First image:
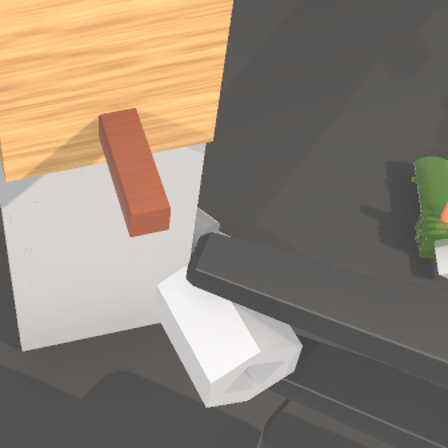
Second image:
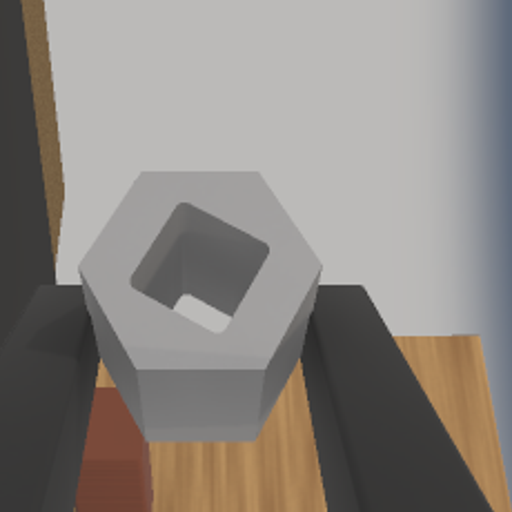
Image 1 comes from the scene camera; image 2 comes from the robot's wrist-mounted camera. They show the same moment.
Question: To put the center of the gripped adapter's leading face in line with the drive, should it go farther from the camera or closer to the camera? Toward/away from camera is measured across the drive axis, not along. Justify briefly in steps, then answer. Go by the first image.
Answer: The first image: leading end at (198, 281), drive at (150, 222)
The second image: leading end at (200, 350), drive at (105, 422)
Let g be the gap along the axis, d the offset away from the first image's camera, and s the offset to the right in the first image
s ≈ 5.8 mm
In the first image it looks 14.4 mm out along the axis: 0.86 g + 0.51 d - 0.01 s = 14.4
In the second image it looks 11.2 mm across the axis (right is positive): -1.0 d + 0.03 s = 11.2
Solving: g = 23.4 mm, d = -11.0 mm
So: Farther
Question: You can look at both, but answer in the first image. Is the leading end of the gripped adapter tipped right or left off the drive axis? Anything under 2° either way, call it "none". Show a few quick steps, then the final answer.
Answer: Leading end at (198, 281)
20 mm back along its center line: (246, 363)
If it were straight, that would be at (228, 369)
The difference has a component of 18.1 px right
At about 5.19 px/mm, that's 18.1 / 5.19 = 3.5 mm
Its rear end leans asin(3.5 / 20) = 10° that way, so its leading end points left
So: Left
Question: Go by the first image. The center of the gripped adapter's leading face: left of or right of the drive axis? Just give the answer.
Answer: Right
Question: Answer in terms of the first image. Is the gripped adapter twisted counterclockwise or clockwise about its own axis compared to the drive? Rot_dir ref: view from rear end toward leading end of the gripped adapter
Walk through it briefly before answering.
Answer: Across its leading end, its midline runs from (174, 308) to (222, 251)
Matched to the drive, that would run from (194, 303) to (201, 256)
So it's rolled about 30° clockwise
So: Clockwise
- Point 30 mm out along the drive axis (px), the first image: (188, 339)
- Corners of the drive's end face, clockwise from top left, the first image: (130, 215), (171, 207), (168, 229), (129, 237)
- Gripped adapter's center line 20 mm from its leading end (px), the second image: (200, 278)
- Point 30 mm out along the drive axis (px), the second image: (86, 291)
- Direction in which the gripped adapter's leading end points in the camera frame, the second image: [0.00, 0.56, 0.83]
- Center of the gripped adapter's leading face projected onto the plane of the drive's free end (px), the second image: (201, 447)
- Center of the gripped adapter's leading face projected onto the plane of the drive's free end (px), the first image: (166, 190)
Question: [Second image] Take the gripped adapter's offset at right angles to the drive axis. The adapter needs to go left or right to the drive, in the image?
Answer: Left
